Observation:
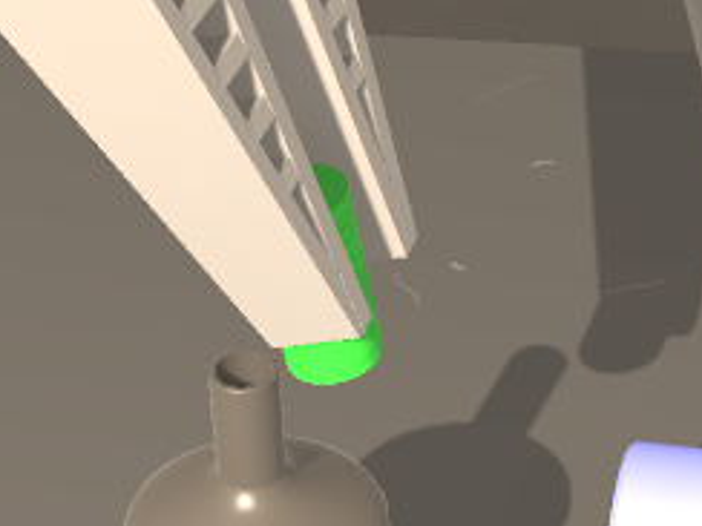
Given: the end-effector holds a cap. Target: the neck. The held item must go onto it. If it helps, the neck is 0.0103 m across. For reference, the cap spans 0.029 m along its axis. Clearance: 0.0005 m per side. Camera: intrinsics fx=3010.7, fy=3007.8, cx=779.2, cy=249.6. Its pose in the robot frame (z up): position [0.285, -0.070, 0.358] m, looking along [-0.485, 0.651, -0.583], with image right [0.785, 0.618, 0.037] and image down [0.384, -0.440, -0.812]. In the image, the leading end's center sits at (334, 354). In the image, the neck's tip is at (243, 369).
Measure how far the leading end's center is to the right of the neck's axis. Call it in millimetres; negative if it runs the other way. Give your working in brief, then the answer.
Leading end at (334, 354), neck at (243, 369)
Gap along the axis ≈ 1.8 mm
Pushed straight on, it lands at (335, 364)
Its miss has a component of 92.0 px to the right
Scale that way ≈ 6.95 px/mm
Offset = 92.0 / 6.95 = 13.2 mm
Answer: 13.2
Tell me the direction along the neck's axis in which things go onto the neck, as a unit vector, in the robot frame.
[0.00, 0.00, -1.00]
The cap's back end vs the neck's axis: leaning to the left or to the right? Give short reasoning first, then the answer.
Leading end at (334, 354)
10 mm back along its center line: (322, 300)
If it were straight, that would be at (331, 299)
The difference has a component of 9.0 px to the left
At about 7.04 px/mm, that's 9.0 / 7.04 = 1.3 mm
Its back end leans asin(1.3 / 10) = 7° that way, so its leading end points to the right
Answer: left
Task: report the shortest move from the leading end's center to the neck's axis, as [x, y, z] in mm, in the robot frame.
[-9.2, -9.6, 0.0]
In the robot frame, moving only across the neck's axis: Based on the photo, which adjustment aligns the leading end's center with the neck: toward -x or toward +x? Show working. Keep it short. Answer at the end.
Move to the right ≈ -13.2 mm, along [0.67, 0.75, 0.00]
Move further from the camera ≈ 0.5 mm, along [-0.75, 0.67, 0.00]
x: -13.2 × 0.67 + 0.5 × -0.75 = -9.2 mm
Answer: -x
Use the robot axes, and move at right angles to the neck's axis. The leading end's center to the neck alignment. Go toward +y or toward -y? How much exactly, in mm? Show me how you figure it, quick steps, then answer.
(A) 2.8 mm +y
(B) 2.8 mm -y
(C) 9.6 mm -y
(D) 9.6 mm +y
Move to the right ≈ -13.2 mm, along [0.67, 0.75, 0.00]
Move further from the camera ≈ 0.5 mm, along [-0.75, 0.67, 0.00]
y: -13.2 × 0.75 + 0.5 × 0.67 = -9.6 mm
Answer: C
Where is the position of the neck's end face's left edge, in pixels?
(207, 372)
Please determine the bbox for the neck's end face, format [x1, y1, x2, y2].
[207, 348, 279, 391]
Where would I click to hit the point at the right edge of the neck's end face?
(279, 366)
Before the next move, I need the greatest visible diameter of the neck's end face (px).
72 px
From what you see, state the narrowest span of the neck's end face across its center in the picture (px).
43 px
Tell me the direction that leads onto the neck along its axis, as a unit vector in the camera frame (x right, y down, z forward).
[-0.04, 0.81, 0.58]
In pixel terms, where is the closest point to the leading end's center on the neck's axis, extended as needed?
(242, 359)
